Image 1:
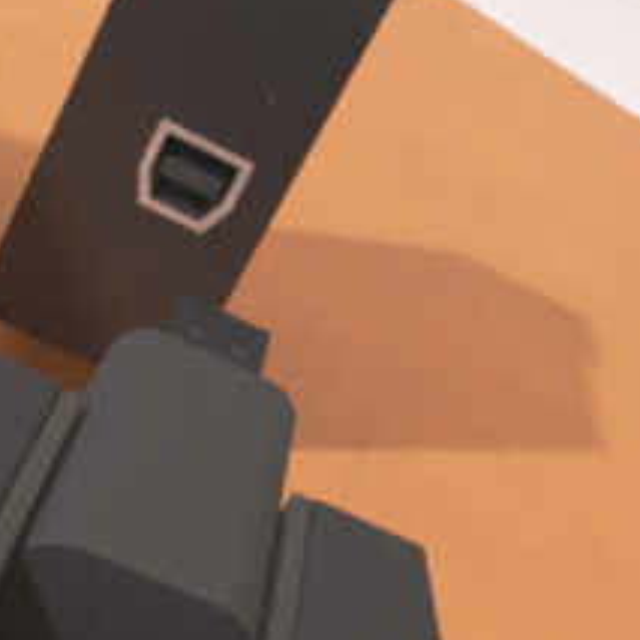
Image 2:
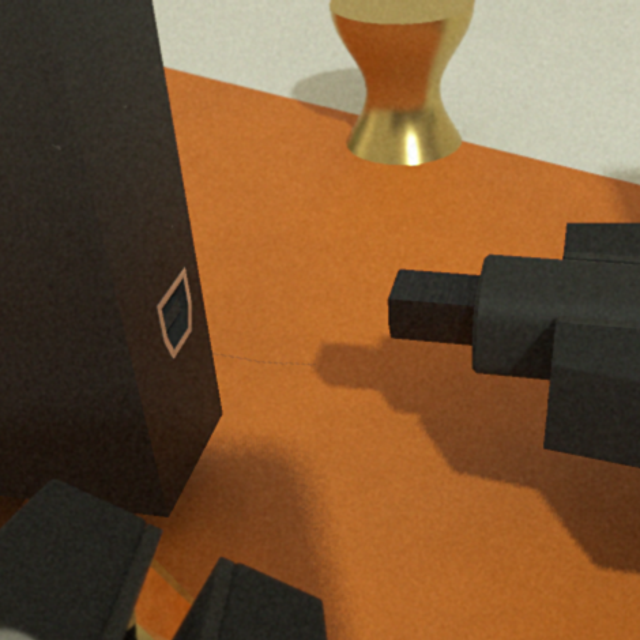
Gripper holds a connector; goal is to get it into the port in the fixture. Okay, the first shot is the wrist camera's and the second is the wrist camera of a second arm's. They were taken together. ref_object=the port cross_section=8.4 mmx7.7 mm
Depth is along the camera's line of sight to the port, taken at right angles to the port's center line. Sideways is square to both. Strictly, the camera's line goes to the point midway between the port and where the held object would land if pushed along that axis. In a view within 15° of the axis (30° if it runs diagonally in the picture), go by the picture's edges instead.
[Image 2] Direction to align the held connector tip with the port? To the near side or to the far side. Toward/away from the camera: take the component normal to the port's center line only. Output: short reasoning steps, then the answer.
Image 2: tip at (393,305), port at (176,315)
Image 1: tip at (209,344), port at (189,180)
Let g be the gap along the axis, d the offset away from image 2's camera, and s the offset downward in image 2
s ≈ -4.1 mm
In image 2 it looks 29.5 mm out along the axis: 0.92 g + 0.38 d + 0.01 s = 29.5
In image 1 it looks 7.4 mm across the axis (right is positive): 0.82 d - 0.58 s = 7.4
Solving: g = 29.6 mm, d = 6.1 mm
Answer: Near side
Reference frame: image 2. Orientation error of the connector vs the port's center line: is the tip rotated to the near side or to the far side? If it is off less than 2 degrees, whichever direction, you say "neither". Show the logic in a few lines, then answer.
If it were straight, the connector would be seen about 80° from end-on
It's seen about 80° from end-on
Its back end leans 80 - 80 = 0°
Answer: neither
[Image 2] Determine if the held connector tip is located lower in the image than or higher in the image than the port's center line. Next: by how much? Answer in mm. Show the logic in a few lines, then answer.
Tip at (393,305), port at (176,315)
Gap along the axis ≈ 29.4 mm
Pushed straight in, it lands at (195,288)
Its miss has a component of 28.5 px toward the top of the picture
Scale that way ≈ 7.02 px/mm
Offset = 28.5 / 7.02 = 4.1 mm
Answer: 4.1 mm higher
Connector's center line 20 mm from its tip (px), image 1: (164,480)
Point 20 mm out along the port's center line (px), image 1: (151,259)
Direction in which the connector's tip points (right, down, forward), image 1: [-0.01, -0.42, 0.91]
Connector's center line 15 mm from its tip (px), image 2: (500,314)
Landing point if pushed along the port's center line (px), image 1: (253,213)
